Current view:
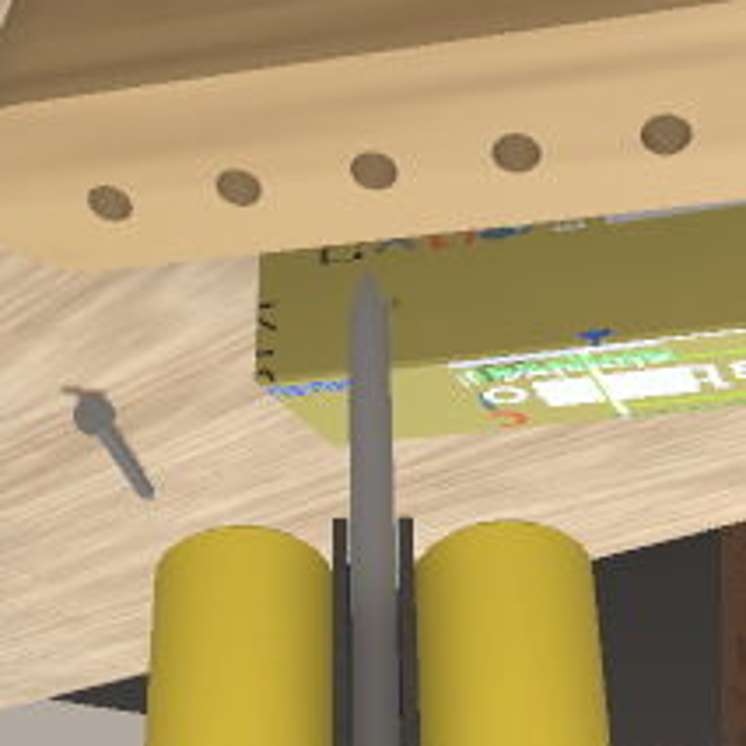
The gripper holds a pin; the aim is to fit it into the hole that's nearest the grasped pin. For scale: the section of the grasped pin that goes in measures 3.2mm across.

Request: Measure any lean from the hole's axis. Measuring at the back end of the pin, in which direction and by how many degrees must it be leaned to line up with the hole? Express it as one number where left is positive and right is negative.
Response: +9°
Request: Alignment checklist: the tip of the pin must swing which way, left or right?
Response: right
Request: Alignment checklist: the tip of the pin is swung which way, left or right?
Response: left
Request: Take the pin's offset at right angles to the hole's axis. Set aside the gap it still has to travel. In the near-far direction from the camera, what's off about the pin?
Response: It's too far from the camera.
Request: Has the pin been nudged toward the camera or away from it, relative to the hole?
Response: Away from it
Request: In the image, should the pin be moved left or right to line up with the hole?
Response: Left
